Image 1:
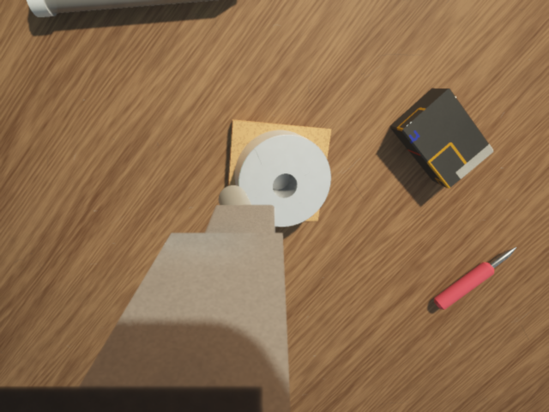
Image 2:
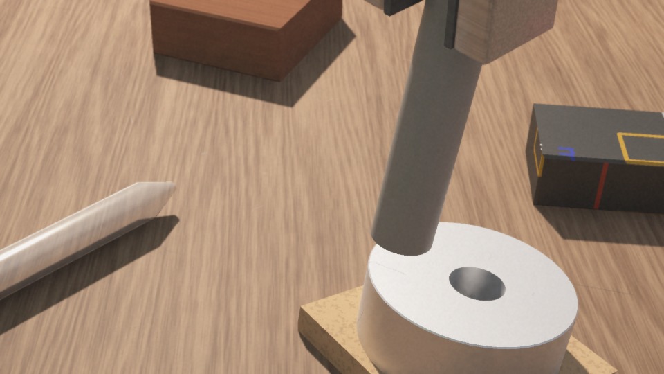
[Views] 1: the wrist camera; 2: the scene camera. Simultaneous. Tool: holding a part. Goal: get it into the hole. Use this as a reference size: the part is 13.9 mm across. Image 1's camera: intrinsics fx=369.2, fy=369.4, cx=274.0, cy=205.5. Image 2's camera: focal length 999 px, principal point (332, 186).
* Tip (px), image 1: (232, 199)
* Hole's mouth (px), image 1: (285, 185)
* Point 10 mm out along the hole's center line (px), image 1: (289, 190)
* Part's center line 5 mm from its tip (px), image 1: (234, 202)
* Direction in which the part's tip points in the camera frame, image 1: [-0.23, -0.35, 0.91]
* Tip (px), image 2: (401, 237)
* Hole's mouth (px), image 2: (477, 283)
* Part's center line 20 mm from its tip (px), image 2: (421, 158)
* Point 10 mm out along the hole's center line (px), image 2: (485, 250)
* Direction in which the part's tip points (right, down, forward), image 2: [-0.18, 0.85, 0.50]
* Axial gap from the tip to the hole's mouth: 23 mm
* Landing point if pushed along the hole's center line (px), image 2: (383, 322)
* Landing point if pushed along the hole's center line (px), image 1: (228, 185)
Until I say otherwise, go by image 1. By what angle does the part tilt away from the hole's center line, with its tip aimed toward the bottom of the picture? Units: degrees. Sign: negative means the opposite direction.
-1.8
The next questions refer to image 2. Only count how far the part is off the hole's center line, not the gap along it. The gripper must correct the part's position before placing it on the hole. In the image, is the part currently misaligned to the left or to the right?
To the left
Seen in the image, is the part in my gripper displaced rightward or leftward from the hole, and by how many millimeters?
Leftward, 20 mm
